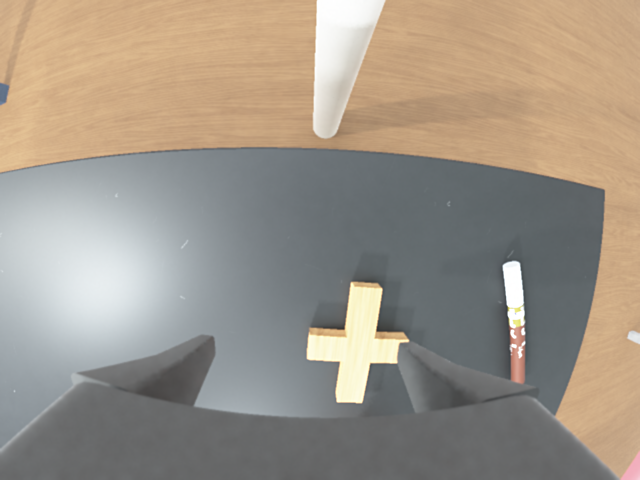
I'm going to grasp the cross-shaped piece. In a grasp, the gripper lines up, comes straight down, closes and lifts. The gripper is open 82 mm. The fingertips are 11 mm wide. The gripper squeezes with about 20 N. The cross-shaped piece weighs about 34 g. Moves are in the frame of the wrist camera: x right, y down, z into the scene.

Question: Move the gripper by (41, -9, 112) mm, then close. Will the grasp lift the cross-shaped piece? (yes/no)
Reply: yes
